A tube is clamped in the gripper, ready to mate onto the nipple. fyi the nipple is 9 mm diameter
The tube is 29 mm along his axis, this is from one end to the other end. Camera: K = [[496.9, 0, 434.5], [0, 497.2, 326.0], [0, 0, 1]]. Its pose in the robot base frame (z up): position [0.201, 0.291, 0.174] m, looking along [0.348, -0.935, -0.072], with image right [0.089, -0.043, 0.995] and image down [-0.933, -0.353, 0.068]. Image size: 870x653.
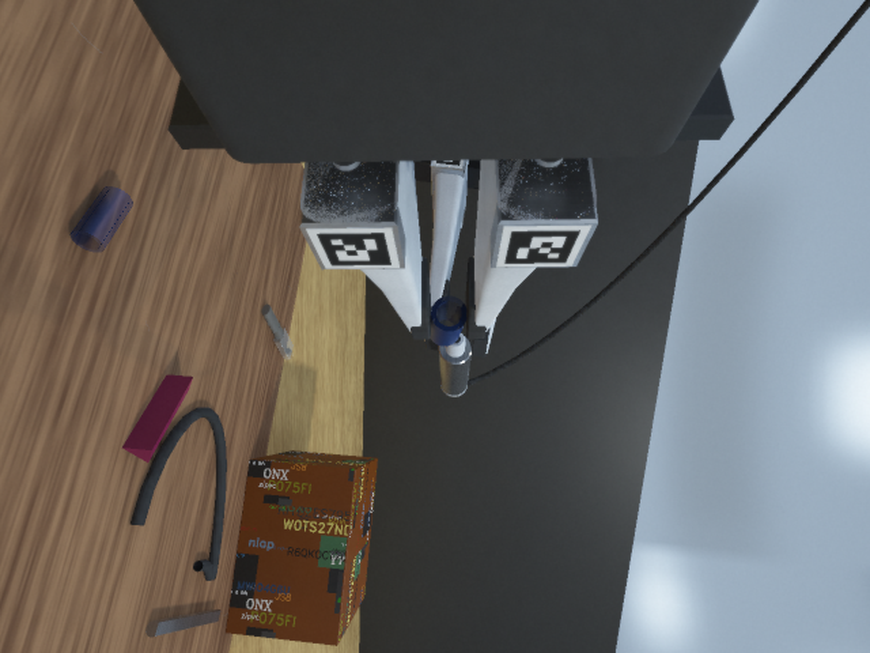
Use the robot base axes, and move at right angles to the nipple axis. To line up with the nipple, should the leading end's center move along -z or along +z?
+z
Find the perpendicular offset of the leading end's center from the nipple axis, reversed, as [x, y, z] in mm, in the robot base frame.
[0.8, -0.1, 4.8]
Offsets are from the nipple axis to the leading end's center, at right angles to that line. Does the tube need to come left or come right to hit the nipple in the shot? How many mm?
Right, 5 mm
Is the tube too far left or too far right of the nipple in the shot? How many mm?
Left, 5 mm
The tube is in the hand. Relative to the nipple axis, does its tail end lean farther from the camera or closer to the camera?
Closer
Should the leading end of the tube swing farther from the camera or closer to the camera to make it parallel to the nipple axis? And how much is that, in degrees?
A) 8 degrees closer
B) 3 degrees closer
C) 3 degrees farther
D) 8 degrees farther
A
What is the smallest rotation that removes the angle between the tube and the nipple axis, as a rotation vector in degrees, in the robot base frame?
[-5, 0, -7]
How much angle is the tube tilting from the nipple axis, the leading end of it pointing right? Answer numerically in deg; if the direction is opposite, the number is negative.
-4
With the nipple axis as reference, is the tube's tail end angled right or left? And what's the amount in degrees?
4 degrees right
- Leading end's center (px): (444, 330)
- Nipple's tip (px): (455, 338)
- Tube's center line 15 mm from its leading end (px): (446, 322)
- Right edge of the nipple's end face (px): (463, 338)
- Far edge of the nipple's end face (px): (455, 331)
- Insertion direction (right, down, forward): [0.03, 0.35, 0.94]
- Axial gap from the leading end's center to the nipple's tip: 1.1 cm
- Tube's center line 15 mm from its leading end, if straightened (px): (443, 317)
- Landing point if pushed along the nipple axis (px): (444, 339)
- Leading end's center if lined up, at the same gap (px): (455, 329)
